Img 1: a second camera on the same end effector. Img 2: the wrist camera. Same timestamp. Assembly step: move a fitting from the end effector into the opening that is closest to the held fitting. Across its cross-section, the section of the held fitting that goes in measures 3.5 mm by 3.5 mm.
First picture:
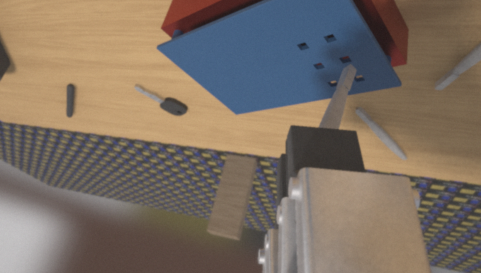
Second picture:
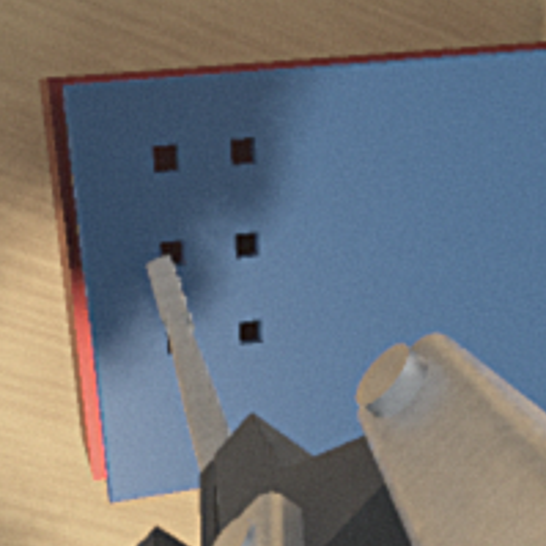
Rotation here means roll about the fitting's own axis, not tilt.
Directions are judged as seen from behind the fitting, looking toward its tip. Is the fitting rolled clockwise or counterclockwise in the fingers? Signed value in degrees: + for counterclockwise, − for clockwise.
-29.9
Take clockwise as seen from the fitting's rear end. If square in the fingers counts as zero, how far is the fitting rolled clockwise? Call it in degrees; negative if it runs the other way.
29.9
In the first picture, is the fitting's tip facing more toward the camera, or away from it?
away
